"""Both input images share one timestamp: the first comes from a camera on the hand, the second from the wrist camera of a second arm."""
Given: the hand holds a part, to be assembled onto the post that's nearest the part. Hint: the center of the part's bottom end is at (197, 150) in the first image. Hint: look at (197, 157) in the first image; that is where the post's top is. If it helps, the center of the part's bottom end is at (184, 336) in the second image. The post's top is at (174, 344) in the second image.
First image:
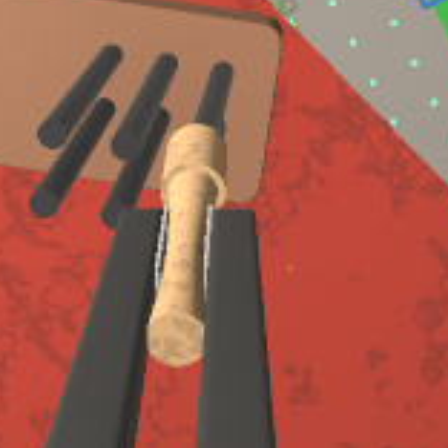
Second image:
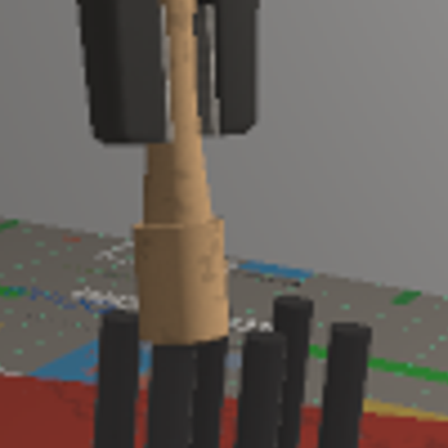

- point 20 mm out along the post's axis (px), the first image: (185, 199)
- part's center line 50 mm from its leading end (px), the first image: (177, 332)
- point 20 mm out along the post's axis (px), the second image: (187, 188)
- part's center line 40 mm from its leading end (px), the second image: (166, 12)
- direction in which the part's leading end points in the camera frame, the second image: [0.03, 0.95, 0.31]
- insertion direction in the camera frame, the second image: [-0.12, 0.92, 0.38]
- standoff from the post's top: 1.6 mm
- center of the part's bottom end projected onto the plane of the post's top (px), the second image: (183, 349)
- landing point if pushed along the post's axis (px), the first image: (198, 147)

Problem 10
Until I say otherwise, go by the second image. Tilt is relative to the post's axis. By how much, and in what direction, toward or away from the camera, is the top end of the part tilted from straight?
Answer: 6° away from the camera

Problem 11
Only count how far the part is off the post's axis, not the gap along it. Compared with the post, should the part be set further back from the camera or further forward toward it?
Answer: Further back

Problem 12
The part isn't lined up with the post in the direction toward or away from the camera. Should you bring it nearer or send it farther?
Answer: Farther

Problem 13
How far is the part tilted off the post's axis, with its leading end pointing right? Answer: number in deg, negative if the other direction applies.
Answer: 8

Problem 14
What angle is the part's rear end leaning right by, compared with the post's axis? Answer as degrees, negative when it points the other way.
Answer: -8

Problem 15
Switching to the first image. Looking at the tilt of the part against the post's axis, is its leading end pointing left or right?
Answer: left
